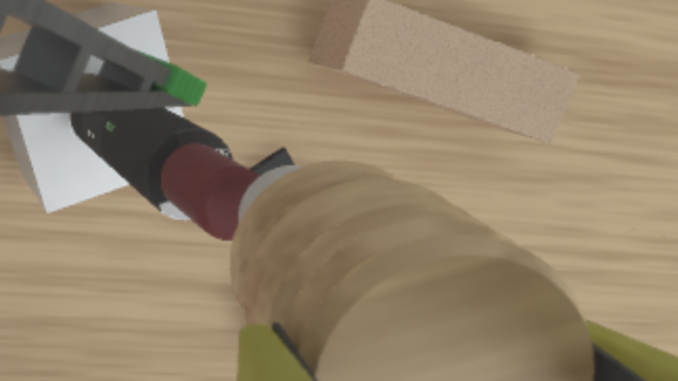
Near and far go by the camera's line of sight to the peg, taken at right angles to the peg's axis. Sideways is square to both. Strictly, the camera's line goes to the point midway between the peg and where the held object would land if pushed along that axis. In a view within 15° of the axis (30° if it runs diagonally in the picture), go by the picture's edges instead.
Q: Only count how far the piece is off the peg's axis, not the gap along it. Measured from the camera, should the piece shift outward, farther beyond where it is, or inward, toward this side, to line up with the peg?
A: Inward
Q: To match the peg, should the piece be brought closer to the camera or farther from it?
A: Closer
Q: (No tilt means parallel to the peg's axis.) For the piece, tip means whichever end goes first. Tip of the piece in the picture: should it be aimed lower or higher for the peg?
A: lower
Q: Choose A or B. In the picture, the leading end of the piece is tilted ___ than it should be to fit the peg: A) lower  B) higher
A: B
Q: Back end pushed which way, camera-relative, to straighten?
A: Away from the camera.
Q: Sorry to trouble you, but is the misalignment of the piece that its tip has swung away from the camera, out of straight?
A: Yes
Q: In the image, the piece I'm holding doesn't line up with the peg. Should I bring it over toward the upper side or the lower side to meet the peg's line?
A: lower
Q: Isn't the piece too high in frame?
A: Yes
